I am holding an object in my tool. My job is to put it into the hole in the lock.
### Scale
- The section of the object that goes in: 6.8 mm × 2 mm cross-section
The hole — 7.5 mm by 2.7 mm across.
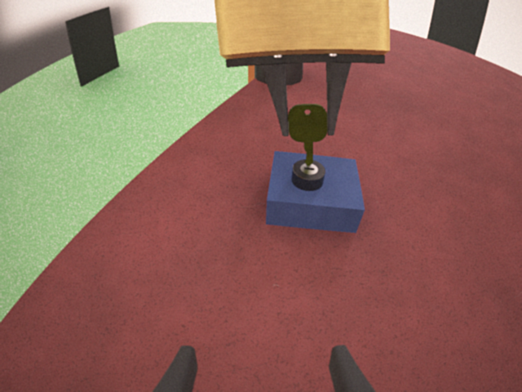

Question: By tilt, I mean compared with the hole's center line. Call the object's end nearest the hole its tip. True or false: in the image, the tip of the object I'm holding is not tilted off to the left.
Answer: True
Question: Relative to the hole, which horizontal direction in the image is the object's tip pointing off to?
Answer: Right
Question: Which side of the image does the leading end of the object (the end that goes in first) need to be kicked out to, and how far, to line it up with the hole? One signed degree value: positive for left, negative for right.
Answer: 9°
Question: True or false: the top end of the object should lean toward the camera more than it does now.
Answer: True
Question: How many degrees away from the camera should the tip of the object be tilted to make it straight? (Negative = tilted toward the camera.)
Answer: 12°
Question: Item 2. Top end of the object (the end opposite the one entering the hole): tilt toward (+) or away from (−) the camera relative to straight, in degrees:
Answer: -12°
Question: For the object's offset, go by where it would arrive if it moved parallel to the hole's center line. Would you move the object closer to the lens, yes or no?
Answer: Yes
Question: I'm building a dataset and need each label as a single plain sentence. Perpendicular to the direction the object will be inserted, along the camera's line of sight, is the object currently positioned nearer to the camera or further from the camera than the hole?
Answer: It is positioned further from the camera.
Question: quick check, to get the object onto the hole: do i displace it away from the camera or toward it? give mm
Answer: toward the camera, 3 mm
